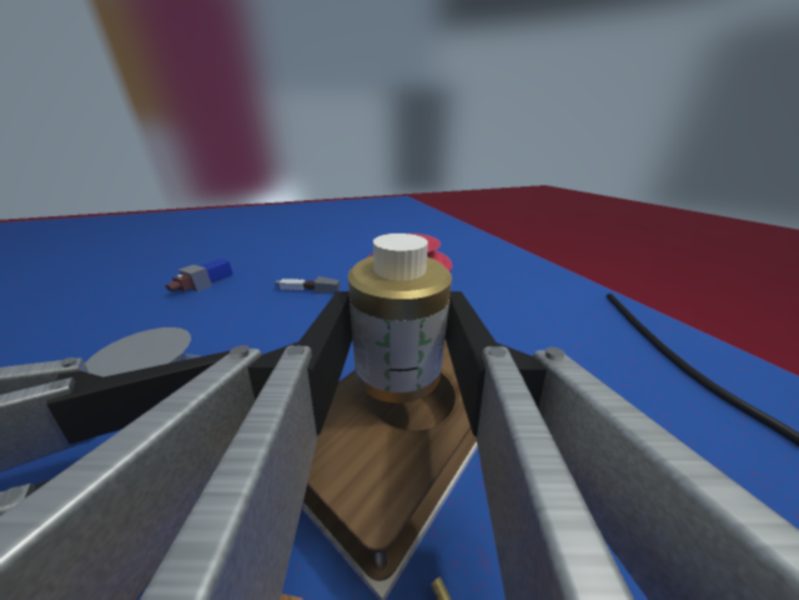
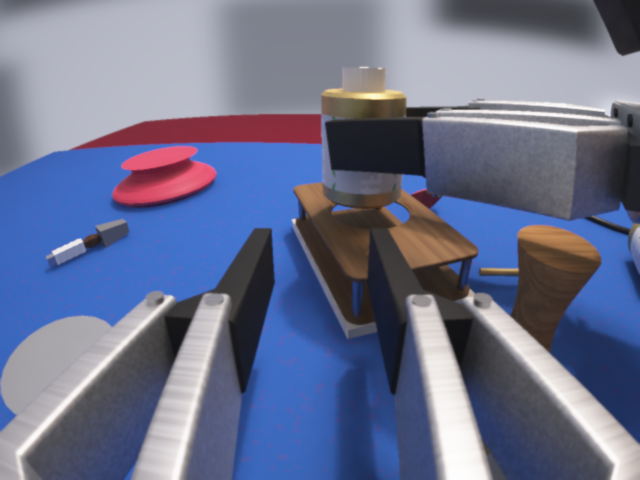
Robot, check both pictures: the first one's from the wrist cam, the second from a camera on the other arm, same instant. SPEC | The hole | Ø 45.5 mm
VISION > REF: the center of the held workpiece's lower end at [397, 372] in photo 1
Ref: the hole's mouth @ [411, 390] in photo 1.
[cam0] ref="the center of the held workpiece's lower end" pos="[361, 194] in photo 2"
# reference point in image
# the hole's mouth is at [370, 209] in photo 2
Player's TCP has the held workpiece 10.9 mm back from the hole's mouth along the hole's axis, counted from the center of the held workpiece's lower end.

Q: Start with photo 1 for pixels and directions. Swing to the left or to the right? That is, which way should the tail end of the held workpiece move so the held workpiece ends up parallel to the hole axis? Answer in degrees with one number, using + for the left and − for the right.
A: 1

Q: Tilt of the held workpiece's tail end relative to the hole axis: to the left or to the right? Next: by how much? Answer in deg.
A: Right, 1 degree

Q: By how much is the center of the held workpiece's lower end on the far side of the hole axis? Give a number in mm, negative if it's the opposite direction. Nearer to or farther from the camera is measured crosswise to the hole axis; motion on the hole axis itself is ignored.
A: 2.2

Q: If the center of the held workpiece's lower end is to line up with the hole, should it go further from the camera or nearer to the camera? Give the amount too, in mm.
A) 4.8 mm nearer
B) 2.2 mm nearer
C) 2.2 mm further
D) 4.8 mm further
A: B

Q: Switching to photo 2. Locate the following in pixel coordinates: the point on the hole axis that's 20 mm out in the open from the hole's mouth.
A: [371, 176]

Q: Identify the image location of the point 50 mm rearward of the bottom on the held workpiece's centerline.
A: [363, 103]

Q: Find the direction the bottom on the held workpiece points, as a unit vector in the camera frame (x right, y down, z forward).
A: [0.02, 0.88, 0.47]

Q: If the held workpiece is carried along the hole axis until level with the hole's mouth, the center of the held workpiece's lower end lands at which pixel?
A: [361, 213]

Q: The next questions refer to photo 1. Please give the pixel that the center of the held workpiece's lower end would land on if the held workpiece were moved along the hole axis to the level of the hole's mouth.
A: [398, 387]

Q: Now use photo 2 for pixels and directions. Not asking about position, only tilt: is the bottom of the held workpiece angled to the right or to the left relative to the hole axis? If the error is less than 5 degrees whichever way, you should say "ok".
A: ok
